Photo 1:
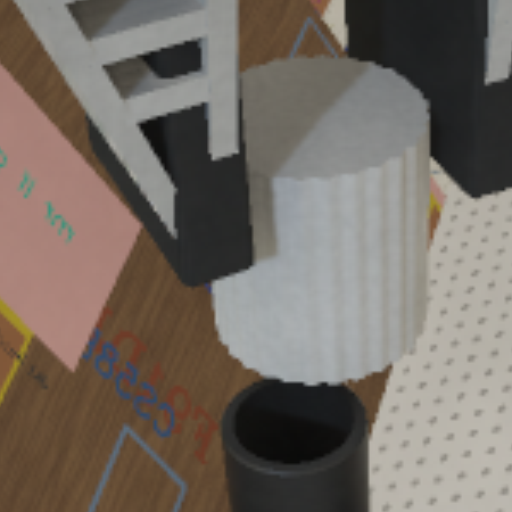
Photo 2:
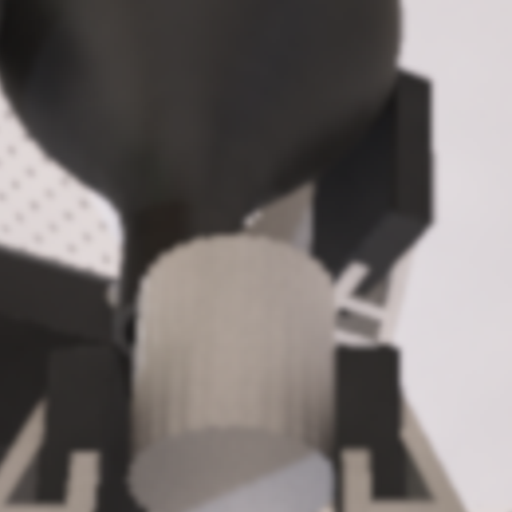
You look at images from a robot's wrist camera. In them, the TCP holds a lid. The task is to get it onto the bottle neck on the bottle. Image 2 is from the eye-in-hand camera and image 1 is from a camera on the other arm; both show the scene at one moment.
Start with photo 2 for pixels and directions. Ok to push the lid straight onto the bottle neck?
Not yet. Shift the lid 5 mm left and 8 mm away from the camera. Then slide it straight on.
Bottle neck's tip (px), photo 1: (293, 420)
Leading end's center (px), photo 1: (321, 313)
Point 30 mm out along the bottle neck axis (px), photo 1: (269, 69)
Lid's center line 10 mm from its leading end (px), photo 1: (316, 210)
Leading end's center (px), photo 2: (238, 297)
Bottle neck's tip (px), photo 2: (174, 335)
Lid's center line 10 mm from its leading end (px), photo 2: (234, 395)
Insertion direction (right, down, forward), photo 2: [-0.01, -0.84, 0.55]
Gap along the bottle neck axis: 2 mm
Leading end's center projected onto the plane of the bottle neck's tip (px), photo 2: (238, 278)
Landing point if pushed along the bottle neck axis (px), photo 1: (322, 333)
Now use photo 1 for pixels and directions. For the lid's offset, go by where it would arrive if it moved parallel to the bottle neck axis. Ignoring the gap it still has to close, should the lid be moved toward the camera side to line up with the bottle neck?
Yes
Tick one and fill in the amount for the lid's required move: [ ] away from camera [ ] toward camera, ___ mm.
Toward camera, 10 mm
